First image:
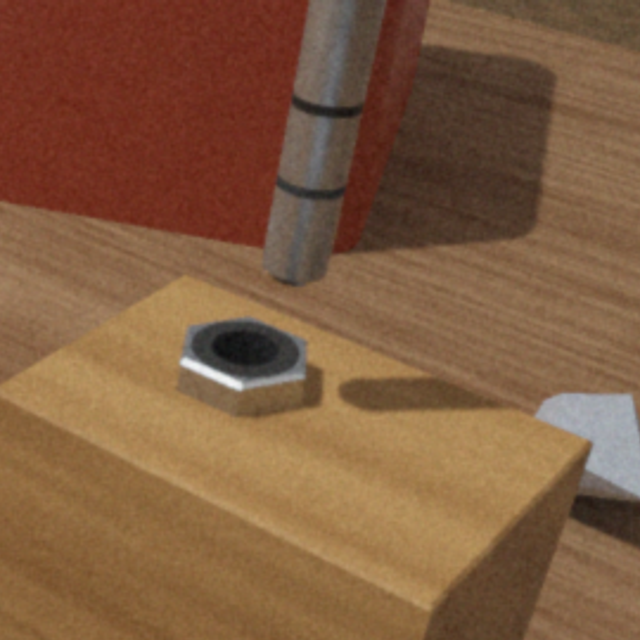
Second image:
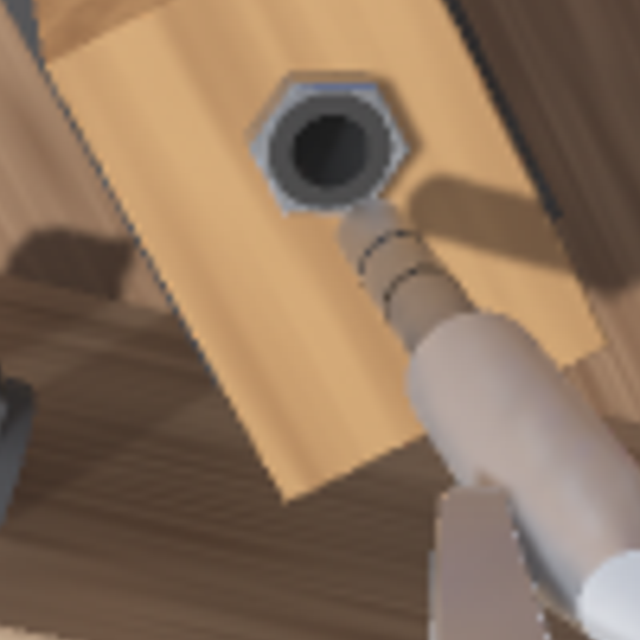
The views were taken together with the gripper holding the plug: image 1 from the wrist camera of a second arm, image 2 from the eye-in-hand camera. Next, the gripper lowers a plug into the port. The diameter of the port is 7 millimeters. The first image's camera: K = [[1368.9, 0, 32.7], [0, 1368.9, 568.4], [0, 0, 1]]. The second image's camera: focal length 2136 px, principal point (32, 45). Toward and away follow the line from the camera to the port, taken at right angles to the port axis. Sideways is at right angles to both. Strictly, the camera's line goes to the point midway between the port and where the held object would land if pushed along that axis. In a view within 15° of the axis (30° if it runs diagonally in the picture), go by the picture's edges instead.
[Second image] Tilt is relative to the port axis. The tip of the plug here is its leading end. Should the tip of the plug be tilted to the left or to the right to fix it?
The tip should be tilted to the right.

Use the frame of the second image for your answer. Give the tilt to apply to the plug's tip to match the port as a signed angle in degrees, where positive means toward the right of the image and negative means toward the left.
+4°

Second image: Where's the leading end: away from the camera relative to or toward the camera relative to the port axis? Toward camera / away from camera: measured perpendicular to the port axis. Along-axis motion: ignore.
away

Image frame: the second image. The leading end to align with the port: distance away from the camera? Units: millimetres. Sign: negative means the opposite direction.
-4
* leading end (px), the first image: (292, 276)
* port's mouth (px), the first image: (245, 348)
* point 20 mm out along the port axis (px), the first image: (273, 162)
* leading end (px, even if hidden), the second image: (370, 229)
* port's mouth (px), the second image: (330, 151)
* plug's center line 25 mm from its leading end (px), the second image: (455, 348)
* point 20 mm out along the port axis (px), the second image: (375, 238)
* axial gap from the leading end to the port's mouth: 10 mm
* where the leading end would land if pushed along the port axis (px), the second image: (349, 188)
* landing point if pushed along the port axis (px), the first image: (278, 362)

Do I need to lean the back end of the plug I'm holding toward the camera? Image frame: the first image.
Yes.

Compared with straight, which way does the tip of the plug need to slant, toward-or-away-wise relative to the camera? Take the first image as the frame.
Away from the camera

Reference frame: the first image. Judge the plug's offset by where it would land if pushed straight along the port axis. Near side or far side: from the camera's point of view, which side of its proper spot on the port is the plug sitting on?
Near side
